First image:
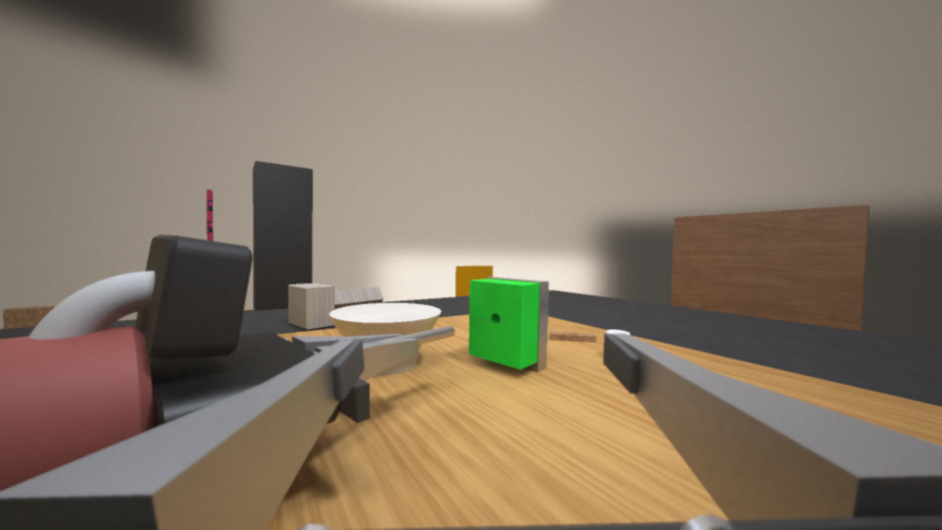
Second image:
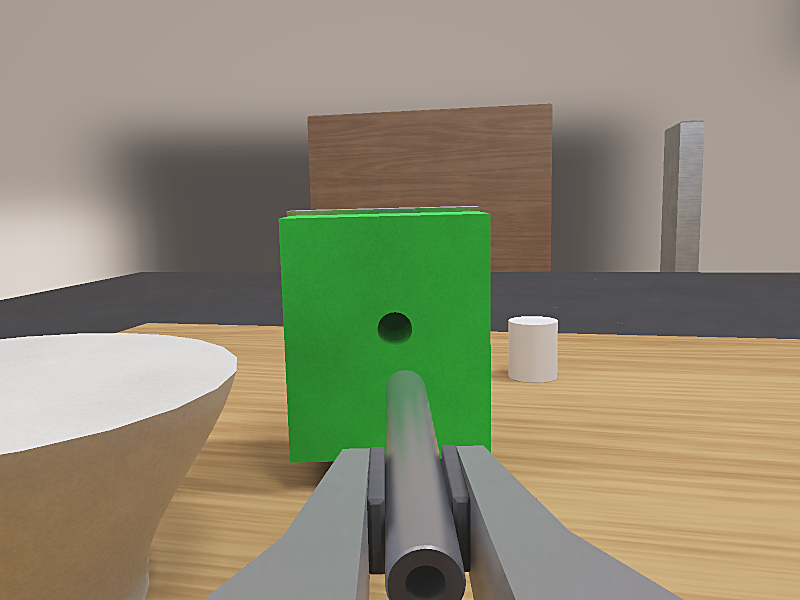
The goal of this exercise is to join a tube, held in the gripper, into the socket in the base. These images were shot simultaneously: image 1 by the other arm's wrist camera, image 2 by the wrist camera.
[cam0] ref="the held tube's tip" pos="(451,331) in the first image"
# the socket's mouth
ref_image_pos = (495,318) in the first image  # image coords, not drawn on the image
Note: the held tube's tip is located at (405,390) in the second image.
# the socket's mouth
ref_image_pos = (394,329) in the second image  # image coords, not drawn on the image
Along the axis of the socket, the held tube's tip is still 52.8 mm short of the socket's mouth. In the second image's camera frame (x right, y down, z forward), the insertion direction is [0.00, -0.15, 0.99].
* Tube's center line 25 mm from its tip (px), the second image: (410,435)
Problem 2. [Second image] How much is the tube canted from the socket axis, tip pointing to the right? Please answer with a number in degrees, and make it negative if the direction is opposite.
0
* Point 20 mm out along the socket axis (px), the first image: (479,322)
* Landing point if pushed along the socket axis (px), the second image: (399,334)
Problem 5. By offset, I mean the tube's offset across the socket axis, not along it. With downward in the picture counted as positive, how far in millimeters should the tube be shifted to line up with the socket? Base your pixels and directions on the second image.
-1 mm
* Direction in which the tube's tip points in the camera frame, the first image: [0.67, -0.02, 0.75]
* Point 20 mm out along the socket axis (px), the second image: (396,345)
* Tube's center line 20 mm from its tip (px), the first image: (429,336)
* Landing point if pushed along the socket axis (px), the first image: (496,320)
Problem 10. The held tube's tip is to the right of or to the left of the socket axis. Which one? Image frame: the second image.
Right
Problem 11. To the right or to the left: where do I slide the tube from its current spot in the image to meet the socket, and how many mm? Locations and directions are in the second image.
To the left, 1 mm
